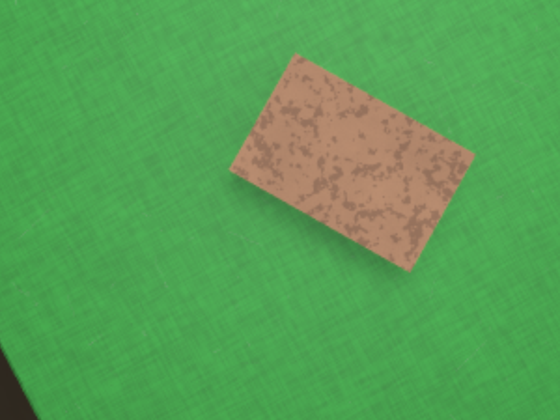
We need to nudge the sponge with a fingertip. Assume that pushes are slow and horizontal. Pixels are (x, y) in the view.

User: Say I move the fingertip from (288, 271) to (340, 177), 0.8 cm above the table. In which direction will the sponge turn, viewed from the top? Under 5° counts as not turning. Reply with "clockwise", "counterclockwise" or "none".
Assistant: none
